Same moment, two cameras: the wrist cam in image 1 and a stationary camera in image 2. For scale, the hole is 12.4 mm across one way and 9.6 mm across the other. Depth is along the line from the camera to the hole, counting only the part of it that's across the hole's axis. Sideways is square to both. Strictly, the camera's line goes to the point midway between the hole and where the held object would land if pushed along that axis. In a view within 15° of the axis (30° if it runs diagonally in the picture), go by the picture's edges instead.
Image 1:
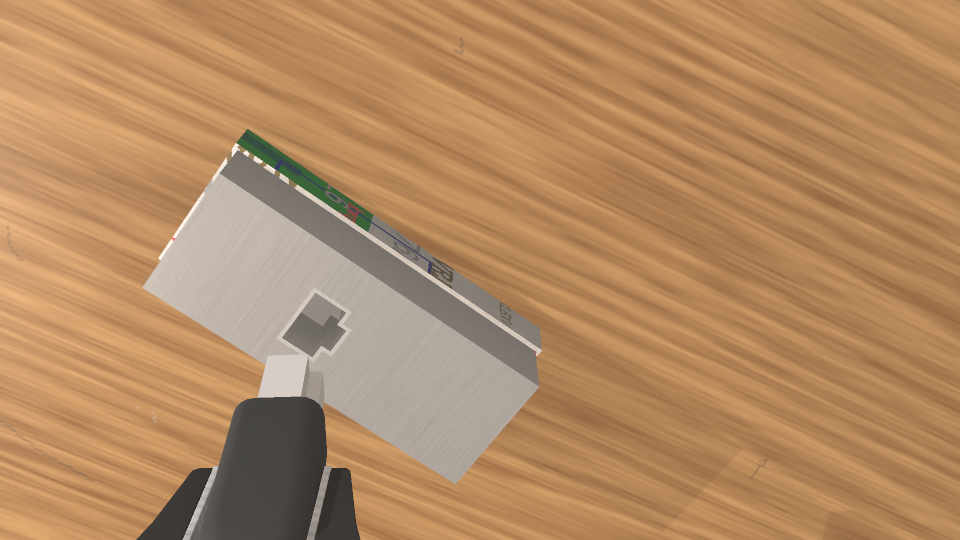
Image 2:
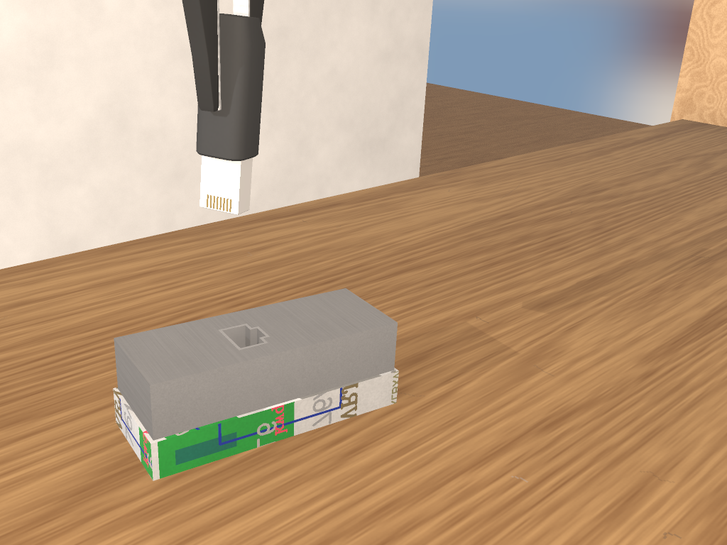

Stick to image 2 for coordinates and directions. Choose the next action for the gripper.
Swing the grasped part's back end 4 degrees left, pivoting on its leading end. Turn it 37 degrees clockwise, as seen from its back end. Shift the grasped part 4.5 mm right and 4.6 mm toward the camera. Then slide it straight in.
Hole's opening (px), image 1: (313, 325)
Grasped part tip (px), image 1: (290, 384)
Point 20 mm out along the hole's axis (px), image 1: (298, 371)
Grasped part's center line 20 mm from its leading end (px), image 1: (277, 452)
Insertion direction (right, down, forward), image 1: [0.00, -0.37, 0.93]
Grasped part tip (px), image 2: (224, 208)
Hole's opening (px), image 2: (242, 336)
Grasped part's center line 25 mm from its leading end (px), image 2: (229, 116)
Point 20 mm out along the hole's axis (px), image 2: (242, 271)
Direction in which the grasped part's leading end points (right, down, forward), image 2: [-0.11, 0.94, 0.33]
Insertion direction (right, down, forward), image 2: [-0.05, 0.93, 0.38]
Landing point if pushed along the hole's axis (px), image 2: (226, 329)
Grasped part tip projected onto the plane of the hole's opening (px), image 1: (321, 297)
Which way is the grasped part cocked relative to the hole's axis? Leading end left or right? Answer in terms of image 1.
Left
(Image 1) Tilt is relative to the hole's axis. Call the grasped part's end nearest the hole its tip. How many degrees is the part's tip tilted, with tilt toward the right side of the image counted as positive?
-4°
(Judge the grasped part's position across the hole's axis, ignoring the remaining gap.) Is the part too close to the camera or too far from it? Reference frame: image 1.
Too close
